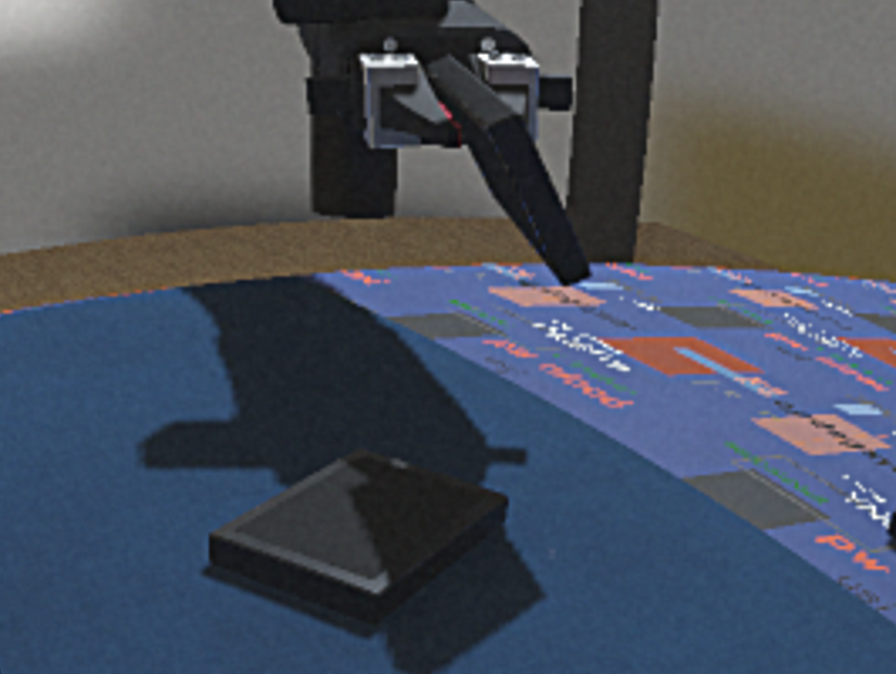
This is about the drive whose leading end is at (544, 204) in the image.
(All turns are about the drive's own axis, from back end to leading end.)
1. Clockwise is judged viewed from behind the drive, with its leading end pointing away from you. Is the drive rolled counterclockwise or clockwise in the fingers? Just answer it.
Clockwise
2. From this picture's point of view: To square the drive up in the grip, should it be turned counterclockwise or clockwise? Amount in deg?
Clockwise, 26°
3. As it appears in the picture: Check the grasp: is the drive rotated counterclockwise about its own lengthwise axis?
Yes
